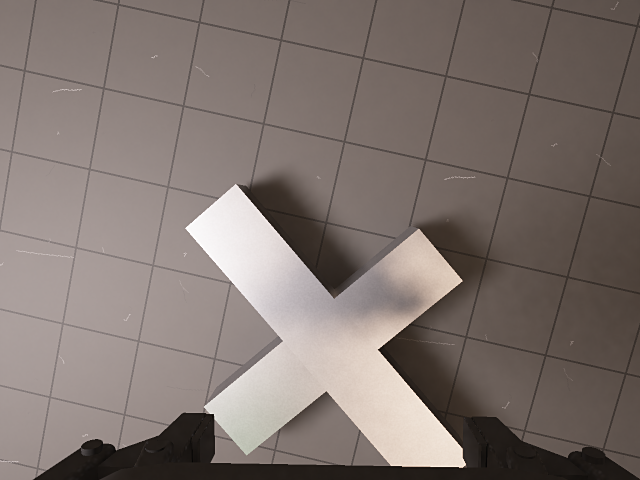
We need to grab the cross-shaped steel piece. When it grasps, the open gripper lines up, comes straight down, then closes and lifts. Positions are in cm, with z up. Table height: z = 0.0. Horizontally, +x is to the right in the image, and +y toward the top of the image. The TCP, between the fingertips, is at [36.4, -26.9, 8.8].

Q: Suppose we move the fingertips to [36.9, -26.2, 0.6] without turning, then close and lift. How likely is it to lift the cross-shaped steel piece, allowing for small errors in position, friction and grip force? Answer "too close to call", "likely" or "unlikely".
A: too close to call

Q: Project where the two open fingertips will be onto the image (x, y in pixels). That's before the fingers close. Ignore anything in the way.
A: [272, 329] and [423, 330]

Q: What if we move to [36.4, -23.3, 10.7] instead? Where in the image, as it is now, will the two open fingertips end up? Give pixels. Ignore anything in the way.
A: [190, 330] and [489, 332]

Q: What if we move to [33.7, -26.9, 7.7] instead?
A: [138, 415] and [362, 418]

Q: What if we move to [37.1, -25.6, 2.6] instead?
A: [270, 327] and [437, 328]

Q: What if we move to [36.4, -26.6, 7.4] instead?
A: [226, 401] and [450, 404]

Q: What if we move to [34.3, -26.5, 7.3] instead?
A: [161, 397] and [380, 399]

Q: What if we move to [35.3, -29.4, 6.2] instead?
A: [206, 465] and [407, 468]

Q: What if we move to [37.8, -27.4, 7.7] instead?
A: [269, 433] and [497, 437]
